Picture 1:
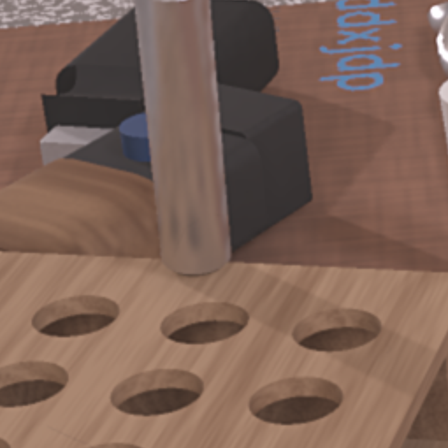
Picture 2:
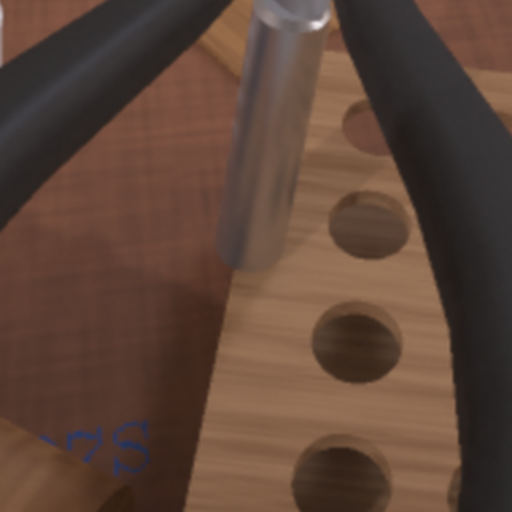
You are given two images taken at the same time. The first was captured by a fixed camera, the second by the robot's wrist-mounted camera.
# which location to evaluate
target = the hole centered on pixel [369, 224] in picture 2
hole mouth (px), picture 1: (204, 322)
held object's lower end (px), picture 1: (196, 262)
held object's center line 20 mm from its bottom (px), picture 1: (184, 128)
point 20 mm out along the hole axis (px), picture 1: (184, 179)
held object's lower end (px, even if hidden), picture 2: (248, 247)
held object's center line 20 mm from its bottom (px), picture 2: (269, 133)
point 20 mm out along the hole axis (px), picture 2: (384, 119)
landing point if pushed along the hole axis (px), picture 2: (248, 250)
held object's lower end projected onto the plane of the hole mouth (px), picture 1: (197, 265)
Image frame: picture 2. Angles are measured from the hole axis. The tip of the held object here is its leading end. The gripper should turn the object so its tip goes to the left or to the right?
So the tip goes to the right.
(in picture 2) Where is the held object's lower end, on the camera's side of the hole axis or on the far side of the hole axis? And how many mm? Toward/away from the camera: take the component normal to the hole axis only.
5.7 mm to the camera's side
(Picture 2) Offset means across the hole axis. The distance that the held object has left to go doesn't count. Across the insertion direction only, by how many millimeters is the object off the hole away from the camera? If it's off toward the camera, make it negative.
-5.7 mm
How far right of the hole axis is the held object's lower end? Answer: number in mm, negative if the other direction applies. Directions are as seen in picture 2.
-15.5
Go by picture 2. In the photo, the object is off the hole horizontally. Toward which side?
The left side
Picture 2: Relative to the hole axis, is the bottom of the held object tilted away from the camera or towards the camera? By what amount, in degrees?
4° towards
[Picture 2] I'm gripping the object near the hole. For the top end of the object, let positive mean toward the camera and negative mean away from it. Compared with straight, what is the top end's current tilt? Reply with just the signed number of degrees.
-4
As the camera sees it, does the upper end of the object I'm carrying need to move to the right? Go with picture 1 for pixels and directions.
No
